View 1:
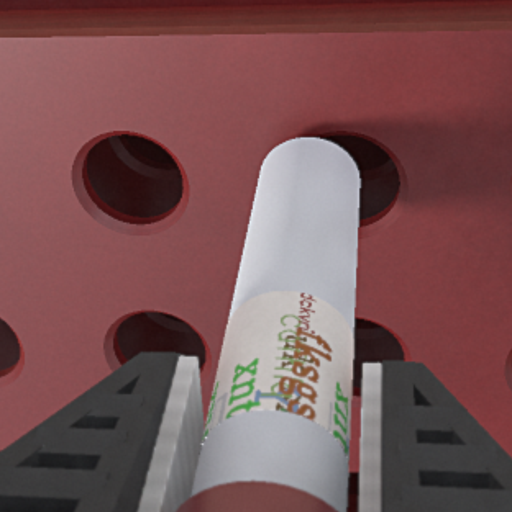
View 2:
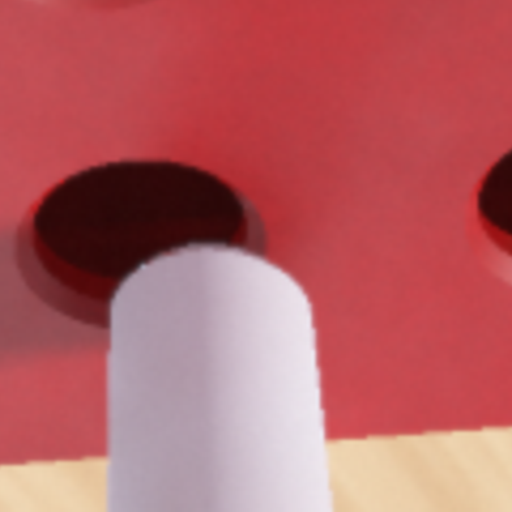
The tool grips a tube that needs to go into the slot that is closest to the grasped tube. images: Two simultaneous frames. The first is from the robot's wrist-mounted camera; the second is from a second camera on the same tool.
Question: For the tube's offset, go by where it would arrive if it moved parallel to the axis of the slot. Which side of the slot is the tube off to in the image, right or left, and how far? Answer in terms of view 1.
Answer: Left, 5.0 mm

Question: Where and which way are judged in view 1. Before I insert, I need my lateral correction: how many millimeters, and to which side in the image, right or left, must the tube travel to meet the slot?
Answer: 5.0 mm, right

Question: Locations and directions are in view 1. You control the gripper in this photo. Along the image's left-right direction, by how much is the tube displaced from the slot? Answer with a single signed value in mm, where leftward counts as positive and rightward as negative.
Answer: +5.0 mm

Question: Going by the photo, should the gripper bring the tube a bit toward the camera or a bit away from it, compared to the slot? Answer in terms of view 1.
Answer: A bit away from the camera, 2.0 mm.

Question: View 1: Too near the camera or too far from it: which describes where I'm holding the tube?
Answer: Too near the camera.

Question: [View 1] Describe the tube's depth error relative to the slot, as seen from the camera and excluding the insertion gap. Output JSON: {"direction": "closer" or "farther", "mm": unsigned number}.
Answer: {"direction": "closer", "mm": 2.0}

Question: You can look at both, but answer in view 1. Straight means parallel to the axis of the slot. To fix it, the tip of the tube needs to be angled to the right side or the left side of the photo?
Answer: It needs to be angled to the right side.

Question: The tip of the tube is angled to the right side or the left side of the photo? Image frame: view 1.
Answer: It is angled to the left side.
